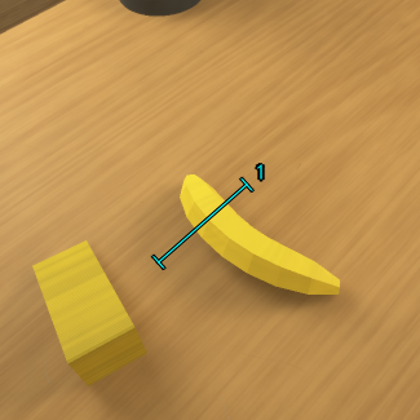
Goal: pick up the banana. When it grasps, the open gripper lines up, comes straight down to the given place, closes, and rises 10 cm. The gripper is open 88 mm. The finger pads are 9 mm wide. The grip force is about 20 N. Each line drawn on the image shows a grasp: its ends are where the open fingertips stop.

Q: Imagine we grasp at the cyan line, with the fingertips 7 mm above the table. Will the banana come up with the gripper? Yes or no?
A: Yes
